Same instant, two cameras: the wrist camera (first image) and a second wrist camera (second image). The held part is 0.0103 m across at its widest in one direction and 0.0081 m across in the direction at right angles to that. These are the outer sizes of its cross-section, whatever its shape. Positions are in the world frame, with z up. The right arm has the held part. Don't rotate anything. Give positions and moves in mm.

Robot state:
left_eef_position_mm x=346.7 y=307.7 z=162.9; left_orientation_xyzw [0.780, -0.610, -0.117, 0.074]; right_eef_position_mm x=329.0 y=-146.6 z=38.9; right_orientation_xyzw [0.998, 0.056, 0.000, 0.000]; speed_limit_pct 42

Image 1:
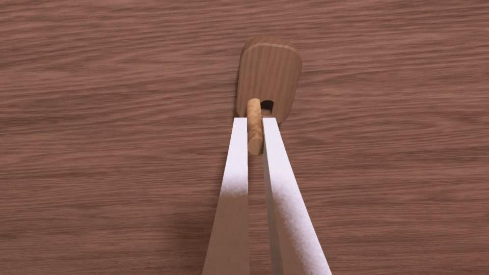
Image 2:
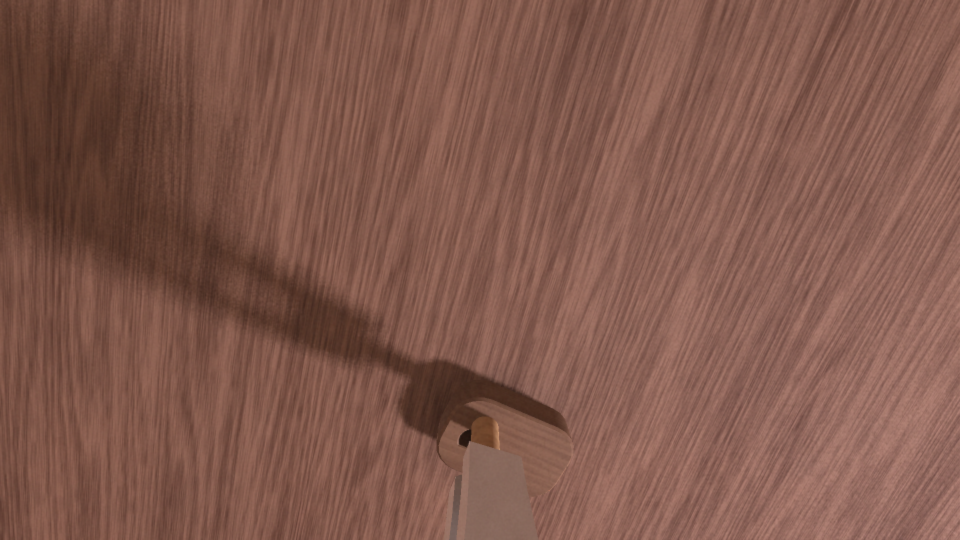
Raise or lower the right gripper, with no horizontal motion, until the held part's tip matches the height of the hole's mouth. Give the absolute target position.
x=329.0 y=-146.6 z=38.8
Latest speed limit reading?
42%
